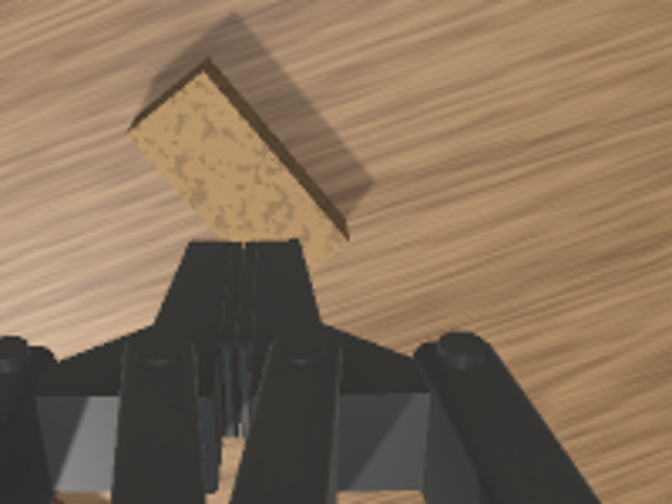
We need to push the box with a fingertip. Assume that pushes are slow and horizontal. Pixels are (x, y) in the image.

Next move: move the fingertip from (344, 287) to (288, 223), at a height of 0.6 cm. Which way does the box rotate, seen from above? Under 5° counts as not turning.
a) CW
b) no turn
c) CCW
b
